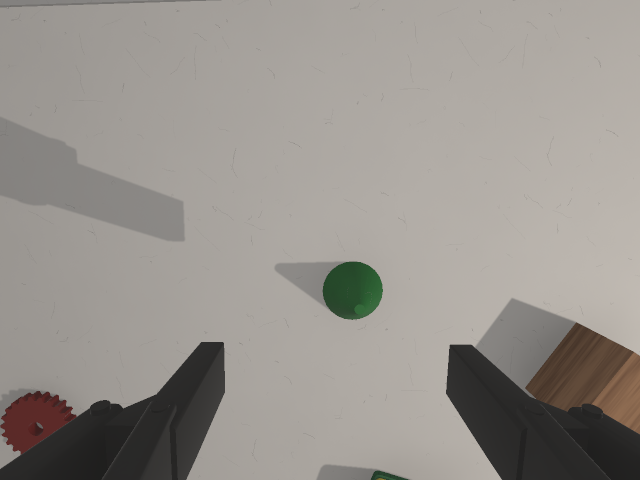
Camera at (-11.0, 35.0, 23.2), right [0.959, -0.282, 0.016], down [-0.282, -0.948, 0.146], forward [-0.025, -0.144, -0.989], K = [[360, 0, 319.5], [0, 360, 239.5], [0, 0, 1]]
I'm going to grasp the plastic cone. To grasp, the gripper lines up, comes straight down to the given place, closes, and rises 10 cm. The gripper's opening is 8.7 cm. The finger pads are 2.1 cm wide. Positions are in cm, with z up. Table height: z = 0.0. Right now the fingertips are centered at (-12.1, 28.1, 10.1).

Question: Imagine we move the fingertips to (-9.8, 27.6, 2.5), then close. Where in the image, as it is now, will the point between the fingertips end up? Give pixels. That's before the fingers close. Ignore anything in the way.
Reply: (368, 302)

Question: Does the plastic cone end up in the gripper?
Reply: Yes.
